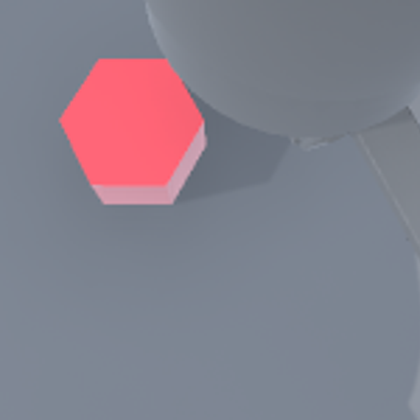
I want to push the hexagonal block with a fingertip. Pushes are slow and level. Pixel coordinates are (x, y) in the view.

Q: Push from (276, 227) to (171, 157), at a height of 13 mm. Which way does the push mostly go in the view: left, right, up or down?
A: left

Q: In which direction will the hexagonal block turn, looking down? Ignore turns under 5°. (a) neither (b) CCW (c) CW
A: a
